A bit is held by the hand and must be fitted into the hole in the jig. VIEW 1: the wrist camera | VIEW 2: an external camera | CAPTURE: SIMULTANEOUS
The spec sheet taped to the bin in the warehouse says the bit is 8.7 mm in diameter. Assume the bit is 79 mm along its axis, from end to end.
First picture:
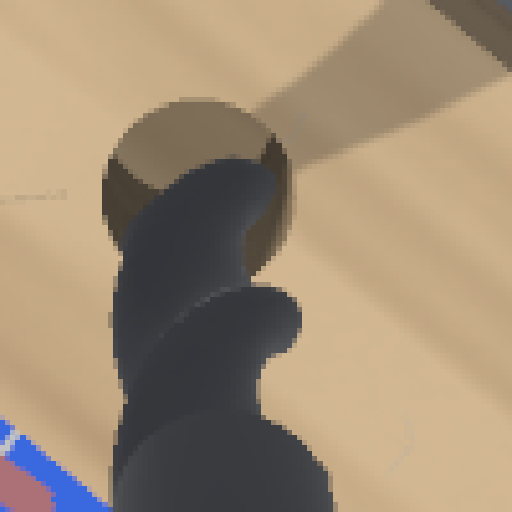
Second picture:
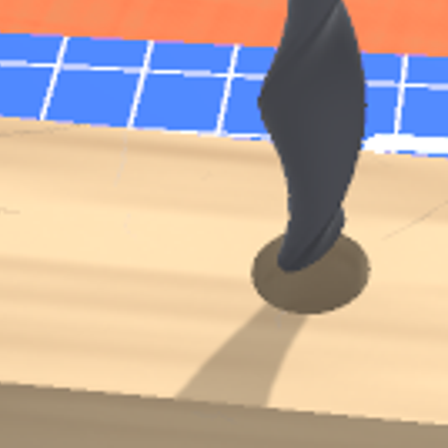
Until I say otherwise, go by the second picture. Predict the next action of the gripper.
It's lined up and straight, so slide it straight in.
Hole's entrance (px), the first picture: (198, 196)
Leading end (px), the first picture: (198, 215)
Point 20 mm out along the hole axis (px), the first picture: (212, 307)
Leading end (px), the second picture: (311, 238)
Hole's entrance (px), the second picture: (310, 270)
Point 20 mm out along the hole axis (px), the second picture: (310, 89)
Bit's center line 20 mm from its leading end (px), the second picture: (312, 52)
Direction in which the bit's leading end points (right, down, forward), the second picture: [-0.07, 0.85, 0.52]
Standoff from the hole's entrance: 3.6 mm
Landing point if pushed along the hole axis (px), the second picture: (311, 269)
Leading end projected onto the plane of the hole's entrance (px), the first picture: (196, 197)
